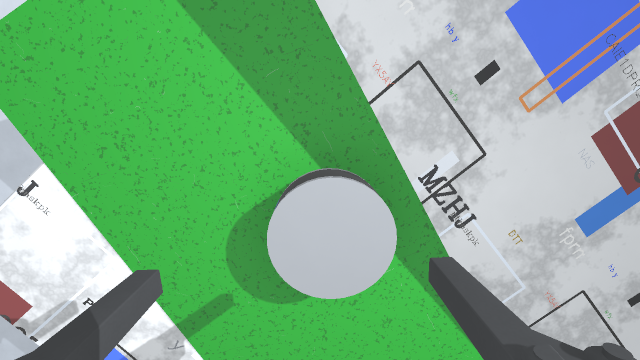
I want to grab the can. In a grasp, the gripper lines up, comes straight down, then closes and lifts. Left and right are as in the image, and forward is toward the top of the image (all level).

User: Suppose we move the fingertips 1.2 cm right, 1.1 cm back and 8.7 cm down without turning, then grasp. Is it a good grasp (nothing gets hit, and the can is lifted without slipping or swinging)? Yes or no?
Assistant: Yes

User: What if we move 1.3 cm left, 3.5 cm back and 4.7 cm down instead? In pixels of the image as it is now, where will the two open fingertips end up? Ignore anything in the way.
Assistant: (189, 289) and (368, 282)

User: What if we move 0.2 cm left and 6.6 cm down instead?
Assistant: (215, 220) and (383, 213)
